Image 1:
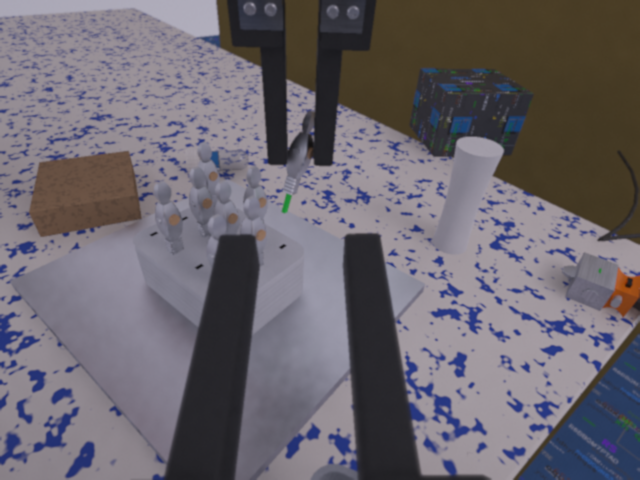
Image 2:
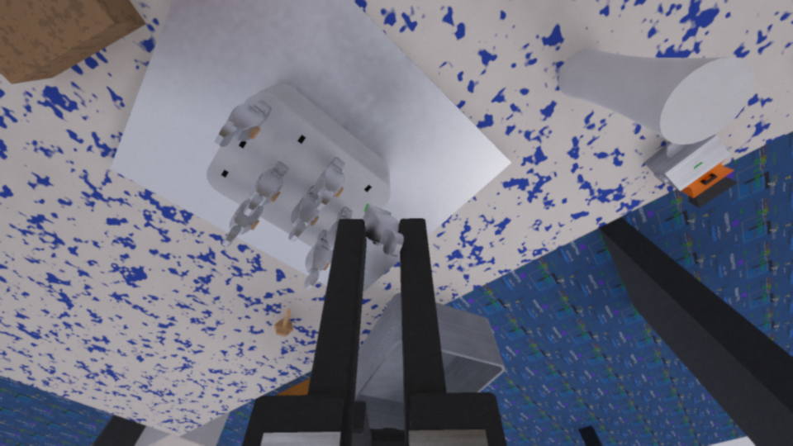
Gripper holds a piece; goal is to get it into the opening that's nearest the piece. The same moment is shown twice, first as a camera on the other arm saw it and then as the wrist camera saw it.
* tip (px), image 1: (284, 212)
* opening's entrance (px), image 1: (282, 246)
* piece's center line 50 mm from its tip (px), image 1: (306, 129)
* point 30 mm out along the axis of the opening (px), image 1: (282, 206)
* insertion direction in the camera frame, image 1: [-0.05, 0.78, 0.62]
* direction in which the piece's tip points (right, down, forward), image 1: [-0.28, 0.89, 0.35]
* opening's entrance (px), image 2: (367, 188)
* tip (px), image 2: (367, 207)
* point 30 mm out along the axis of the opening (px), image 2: (364, 214)
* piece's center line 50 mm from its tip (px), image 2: (390, 239)
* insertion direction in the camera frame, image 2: [-0.02, -0.56, 0.83]
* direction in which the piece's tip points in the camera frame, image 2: [-0.27, -0.29, 0.92]
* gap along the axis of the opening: 25.1 mm
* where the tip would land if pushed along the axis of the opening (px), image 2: (369, 186)
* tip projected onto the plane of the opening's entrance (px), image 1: (284, 245)
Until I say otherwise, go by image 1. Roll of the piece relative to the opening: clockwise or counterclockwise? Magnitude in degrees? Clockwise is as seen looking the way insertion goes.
Hard to tell from this view: probably between 16° clockwise and 21° counterclockwise. I'd look again from closer, or from another side.
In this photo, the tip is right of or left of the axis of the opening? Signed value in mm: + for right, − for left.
1.2
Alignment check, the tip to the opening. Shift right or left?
left
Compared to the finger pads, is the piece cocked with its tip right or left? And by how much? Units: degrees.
left, 15°
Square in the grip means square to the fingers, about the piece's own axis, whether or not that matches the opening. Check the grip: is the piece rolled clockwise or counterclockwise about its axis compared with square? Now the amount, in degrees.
Hard to tell from this view: somewhere between 44° clockwise and 7° clockwise. I'd look again from closer, or from another side.
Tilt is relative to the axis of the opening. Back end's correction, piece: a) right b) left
b
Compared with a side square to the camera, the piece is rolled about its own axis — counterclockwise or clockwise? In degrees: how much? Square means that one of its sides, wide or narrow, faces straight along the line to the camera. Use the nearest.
Unclear from this view: somewhere between 69° clockwise and 15° clockwise. I'd look again from closer, or from another side.
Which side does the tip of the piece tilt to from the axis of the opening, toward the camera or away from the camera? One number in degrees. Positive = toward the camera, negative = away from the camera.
16
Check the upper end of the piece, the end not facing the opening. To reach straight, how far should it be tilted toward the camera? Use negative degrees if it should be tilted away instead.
16°
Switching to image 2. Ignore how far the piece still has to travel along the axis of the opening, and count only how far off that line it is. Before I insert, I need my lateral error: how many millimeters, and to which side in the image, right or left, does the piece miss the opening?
0.9 mm, right
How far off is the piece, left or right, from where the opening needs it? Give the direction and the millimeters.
0.9 mm right
